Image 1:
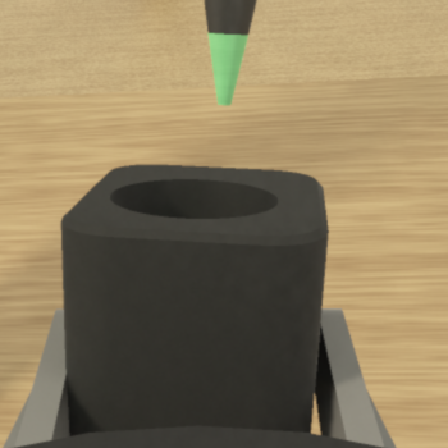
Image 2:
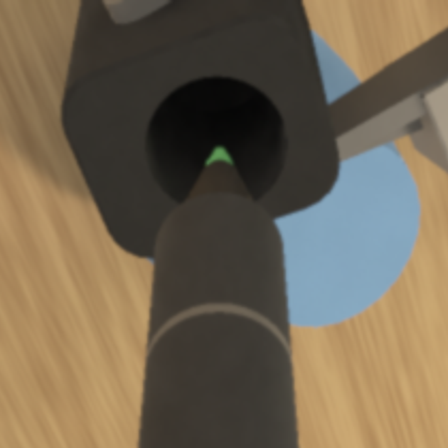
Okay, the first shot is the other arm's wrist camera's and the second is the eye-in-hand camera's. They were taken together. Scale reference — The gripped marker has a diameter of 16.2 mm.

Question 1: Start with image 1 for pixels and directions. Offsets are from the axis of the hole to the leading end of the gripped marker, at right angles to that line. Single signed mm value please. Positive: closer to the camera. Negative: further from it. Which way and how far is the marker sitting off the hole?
2
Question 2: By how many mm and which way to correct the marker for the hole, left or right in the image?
3 mm left
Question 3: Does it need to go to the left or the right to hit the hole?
left
